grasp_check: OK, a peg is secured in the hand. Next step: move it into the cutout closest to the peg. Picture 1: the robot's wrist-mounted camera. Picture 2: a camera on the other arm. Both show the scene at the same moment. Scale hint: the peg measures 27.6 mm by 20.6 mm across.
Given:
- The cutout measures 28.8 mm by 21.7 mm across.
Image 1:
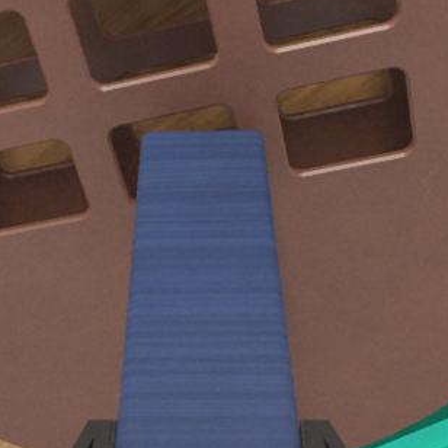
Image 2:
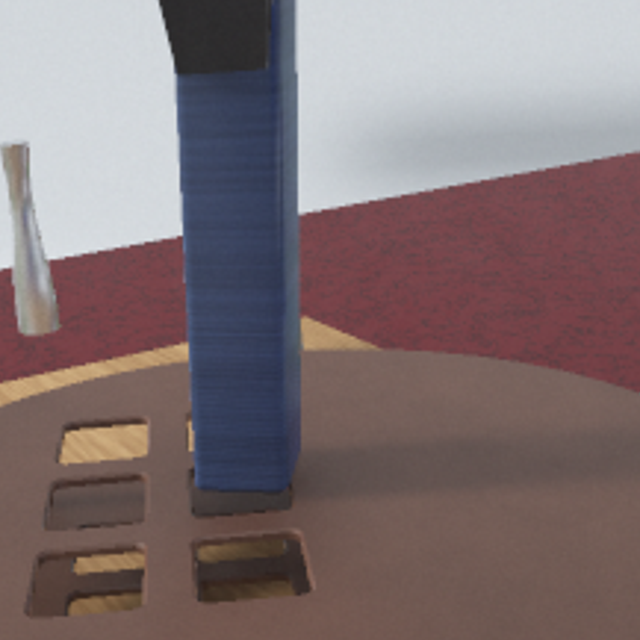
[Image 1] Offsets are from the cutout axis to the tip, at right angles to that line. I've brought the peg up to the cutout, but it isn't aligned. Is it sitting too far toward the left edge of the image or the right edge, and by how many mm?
The right edge, 5.5 mm
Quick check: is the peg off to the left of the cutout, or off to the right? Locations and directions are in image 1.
It's off to the right.
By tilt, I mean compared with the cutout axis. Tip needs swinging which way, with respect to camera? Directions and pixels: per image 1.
Away from the camera.
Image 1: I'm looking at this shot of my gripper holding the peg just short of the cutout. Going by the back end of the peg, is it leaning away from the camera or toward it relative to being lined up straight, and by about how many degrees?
Away from the camera, 2°
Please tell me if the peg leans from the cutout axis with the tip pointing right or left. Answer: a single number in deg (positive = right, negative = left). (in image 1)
0
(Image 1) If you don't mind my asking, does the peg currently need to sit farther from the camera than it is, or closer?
closer
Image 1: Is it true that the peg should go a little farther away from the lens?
No
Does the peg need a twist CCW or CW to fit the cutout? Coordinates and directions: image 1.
It needs a 12° twist CCW.
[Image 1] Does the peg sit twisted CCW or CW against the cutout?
It sits twisted 12° CW.
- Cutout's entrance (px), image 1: (178, 157)
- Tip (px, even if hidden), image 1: (202, 166)
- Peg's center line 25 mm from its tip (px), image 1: (203, 229)
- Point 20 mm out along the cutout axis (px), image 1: (177, 203)
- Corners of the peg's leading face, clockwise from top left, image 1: (146, 133), (257, 131), (256, 198), (150, 200)
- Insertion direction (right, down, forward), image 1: [0.04, -0.55, 0.83]
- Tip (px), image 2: (249, 470)
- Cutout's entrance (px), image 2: (239, 487)
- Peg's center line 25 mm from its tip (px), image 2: (246, 363)
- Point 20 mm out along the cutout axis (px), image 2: (233, 401)
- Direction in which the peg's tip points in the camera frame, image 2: [0.04, 0.90, 0.44]
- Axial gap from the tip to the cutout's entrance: 0.0017 m
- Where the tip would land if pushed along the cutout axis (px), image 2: (250, 477)
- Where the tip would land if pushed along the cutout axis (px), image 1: (202, 163)
